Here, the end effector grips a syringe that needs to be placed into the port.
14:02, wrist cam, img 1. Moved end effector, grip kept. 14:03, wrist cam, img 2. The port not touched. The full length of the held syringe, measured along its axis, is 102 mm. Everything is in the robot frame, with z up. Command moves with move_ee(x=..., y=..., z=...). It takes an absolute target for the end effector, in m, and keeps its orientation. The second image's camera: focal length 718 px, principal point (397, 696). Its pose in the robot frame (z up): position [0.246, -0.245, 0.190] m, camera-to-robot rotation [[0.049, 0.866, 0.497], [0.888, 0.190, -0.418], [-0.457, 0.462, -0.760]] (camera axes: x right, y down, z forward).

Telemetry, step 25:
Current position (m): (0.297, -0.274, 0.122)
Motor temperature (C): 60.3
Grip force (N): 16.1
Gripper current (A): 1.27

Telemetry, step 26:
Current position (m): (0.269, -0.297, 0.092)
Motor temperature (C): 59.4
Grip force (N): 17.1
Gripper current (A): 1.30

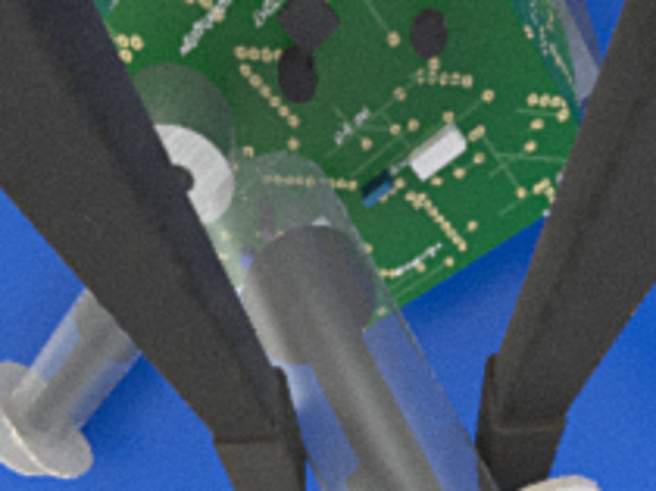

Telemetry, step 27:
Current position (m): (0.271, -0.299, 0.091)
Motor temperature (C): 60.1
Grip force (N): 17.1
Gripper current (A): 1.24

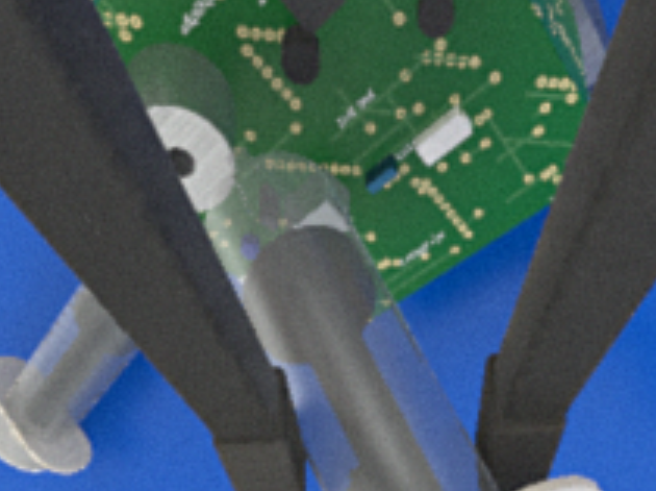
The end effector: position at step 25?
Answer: (0.297, -0.274, 0.122)
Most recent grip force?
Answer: 17.1 N
